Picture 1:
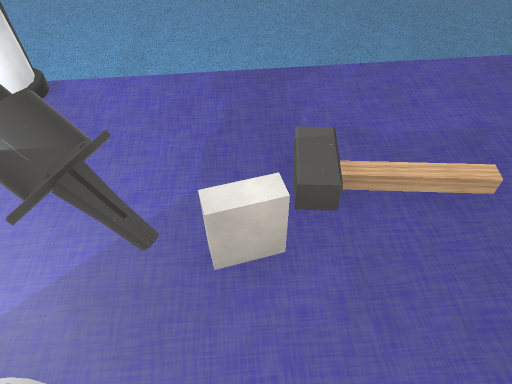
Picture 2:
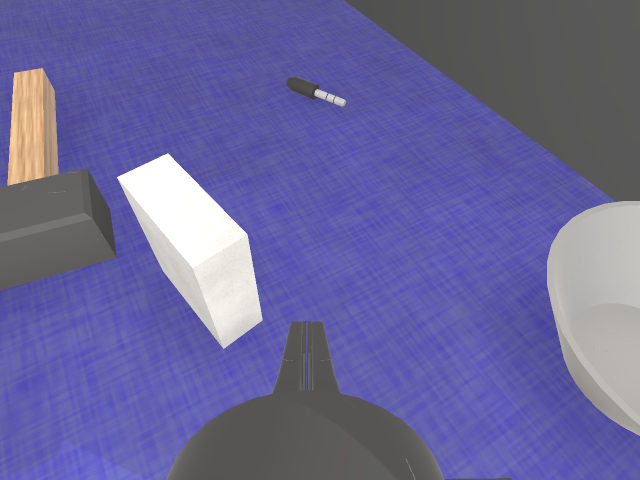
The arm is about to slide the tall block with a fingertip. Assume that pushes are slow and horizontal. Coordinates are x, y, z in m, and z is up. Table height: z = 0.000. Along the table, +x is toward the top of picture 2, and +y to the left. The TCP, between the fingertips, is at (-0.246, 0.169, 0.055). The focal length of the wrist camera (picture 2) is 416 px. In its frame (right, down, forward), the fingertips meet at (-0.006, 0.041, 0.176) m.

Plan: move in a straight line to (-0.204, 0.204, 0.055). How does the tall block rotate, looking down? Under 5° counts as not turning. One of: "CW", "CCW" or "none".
CCW
